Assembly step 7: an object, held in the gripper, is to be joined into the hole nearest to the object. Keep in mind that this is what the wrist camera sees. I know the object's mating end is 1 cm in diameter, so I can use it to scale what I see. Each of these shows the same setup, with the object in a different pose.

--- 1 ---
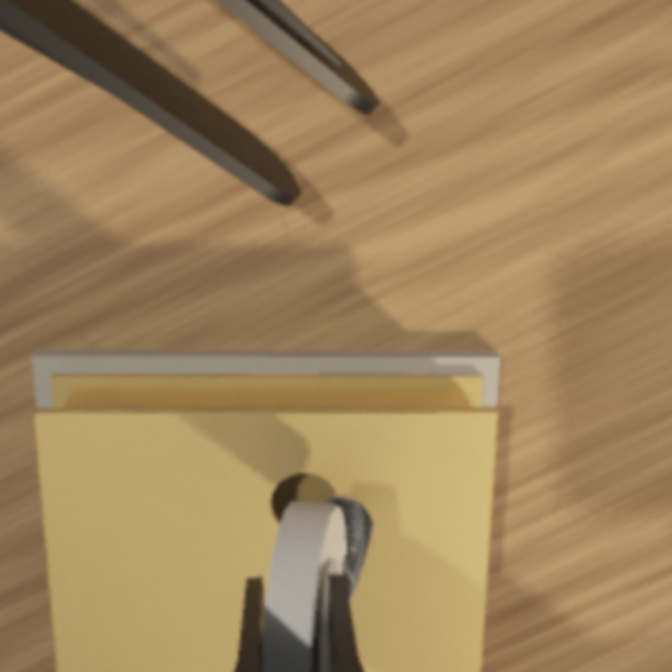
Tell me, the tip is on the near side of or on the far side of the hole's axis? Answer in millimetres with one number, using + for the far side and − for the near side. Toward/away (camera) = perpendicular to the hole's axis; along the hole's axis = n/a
0.4
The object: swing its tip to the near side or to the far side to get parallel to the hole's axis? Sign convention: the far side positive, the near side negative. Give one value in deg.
-5
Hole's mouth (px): (304, 503)
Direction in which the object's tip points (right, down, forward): [0.10, -0.32, 0.94]
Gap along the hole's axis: 7.7 mm

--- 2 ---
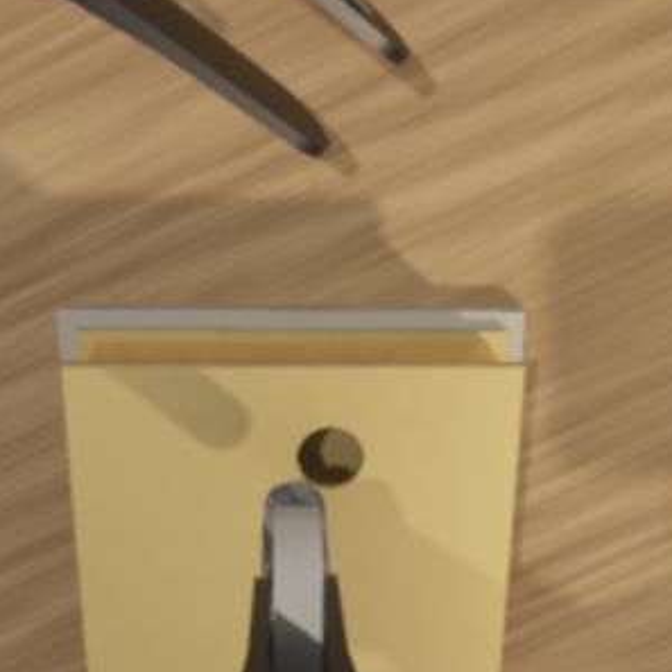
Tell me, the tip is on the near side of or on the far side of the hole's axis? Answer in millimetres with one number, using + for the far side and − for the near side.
3.4
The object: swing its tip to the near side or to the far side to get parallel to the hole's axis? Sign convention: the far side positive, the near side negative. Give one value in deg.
0
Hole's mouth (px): (330, 458)
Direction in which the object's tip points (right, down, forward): [-0.09, -0.42, 0.90]
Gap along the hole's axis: 9.9 mm

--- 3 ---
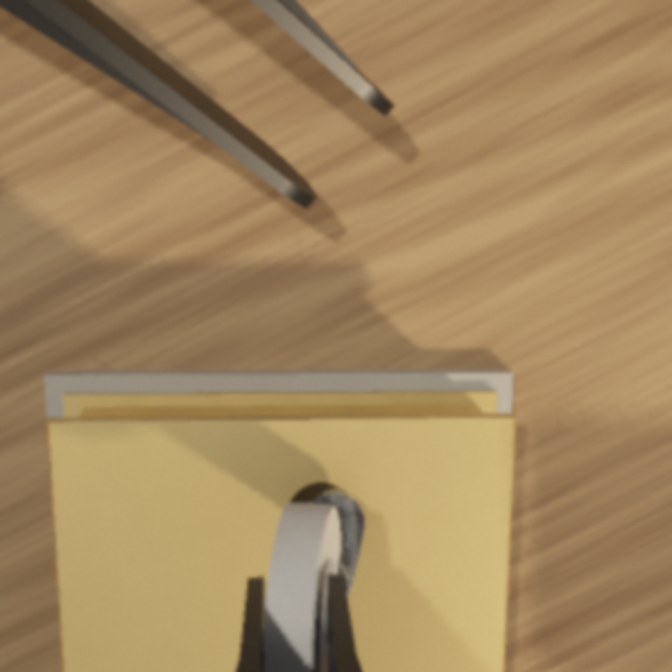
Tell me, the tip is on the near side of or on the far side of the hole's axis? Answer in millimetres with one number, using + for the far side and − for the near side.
-0.2
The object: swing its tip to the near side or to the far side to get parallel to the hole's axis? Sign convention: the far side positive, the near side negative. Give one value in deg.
3
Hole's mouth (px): (321, 514)
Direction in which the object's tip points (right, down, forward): [0.07, -0.35, 0.93]
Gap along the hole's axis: 3.8 mm

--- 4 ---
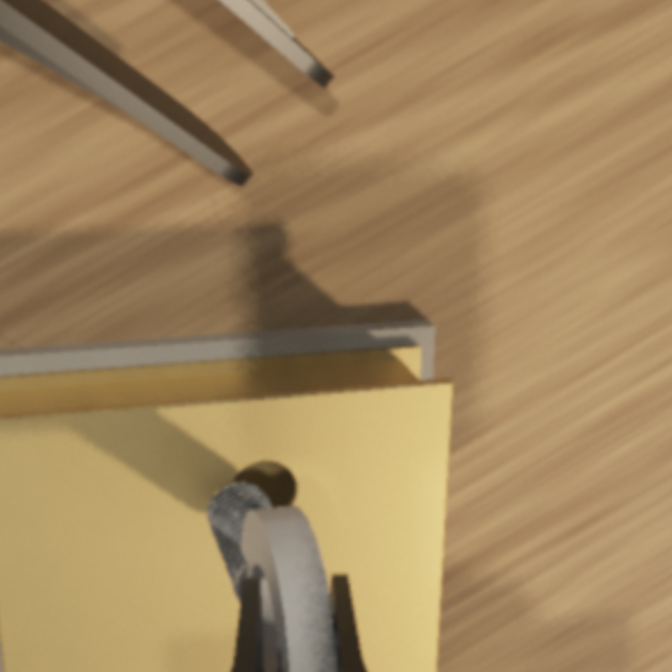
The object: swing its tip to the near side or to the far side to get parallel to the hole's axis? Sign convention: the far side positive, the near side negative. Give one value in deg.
0
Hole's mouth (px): (263, 492)
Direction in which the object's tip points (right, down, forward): [-0.30, -0.41, 0.86]
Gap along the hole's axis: 2.9 mm

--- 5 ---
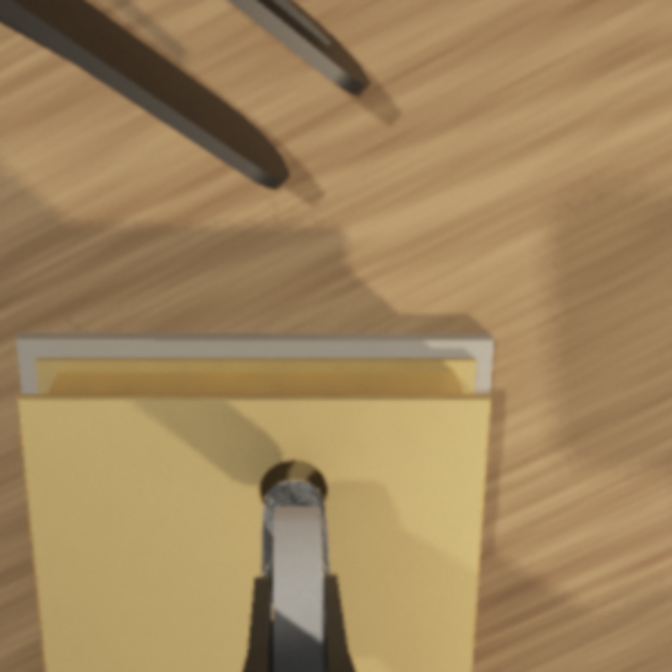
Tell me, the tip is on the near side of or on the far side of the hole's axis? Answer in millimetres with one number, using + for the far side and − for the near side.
0.0
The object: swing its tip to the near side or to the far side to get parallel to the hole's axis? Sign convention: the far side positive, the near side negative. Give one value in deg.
0
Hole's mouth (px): (293, 490)
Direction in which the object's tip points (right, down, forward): [-0.09, -0.42, 0.90]
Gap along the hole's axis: 5.5 mm

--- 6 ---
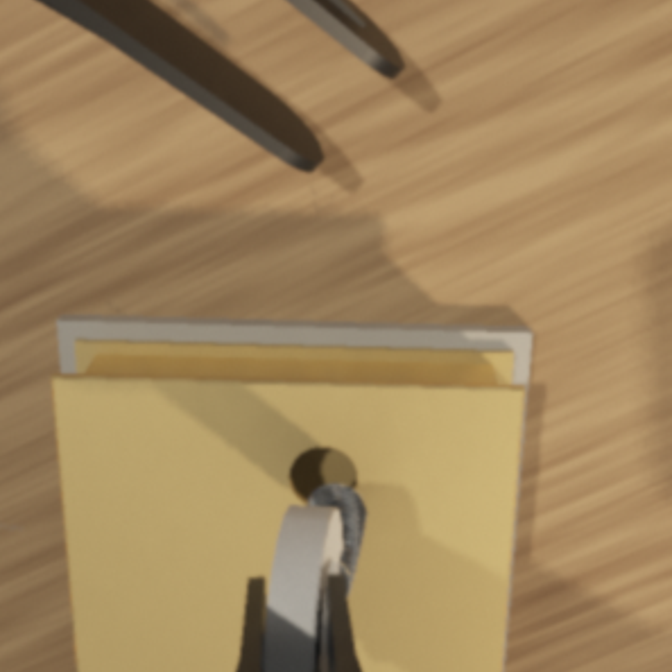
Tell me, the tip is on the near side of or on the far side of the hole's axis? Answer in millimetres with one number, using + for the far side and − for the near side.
3.0
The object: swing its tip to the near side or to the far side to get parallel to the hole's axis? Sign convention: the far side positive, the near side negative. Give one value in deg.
0
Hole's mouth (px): (323, 477)
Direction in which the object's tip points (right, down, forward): [0.08, -0.40, 0.91]
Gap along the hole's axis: 5.3 mm

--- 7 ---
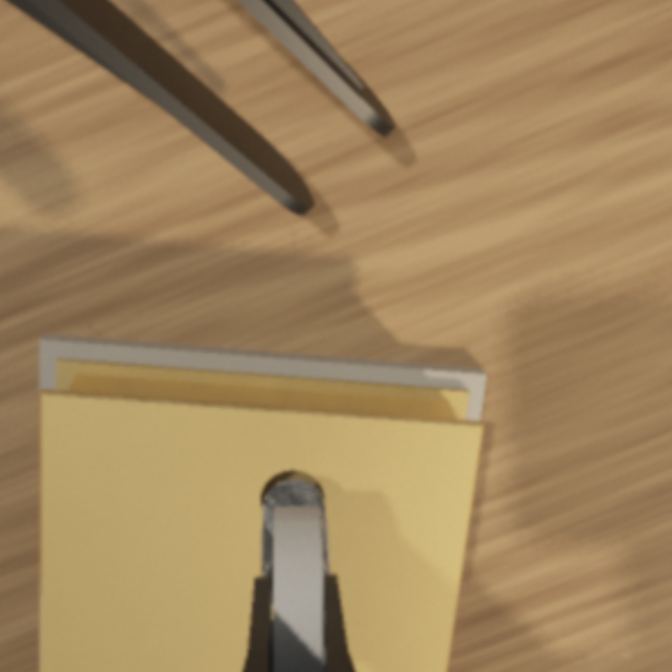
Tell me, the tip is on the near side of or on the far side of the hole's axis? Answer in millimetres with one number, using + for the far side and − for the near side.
-6.2
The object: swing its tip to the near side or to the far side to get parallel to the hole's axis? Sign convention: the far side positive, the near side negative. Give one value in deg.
2
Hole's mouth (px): (292, 499)
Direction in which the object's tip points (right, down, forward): [-0.09, -0.42, 0.90]
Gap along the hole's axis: 16.1 mm

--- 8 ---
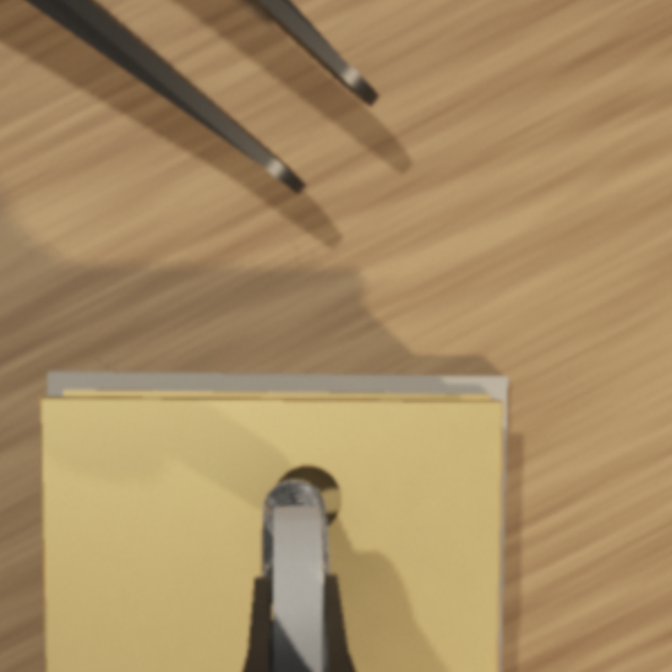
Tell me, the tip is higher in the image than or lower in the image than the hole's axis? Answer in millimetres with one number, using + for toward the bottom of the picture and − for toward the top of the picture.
0.6
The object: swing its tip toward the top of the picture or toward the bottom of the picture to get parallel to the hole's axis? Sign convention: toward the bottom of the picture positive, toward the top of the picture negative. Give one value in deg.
19
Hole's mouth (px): (307, 499)
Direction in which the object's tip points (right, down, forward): [-0.09, -0.42, 0.90]
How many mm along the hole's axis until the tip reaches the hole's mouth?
Hard to tell when looking along the axis: probably 0 to 9 mm. A side view would help.
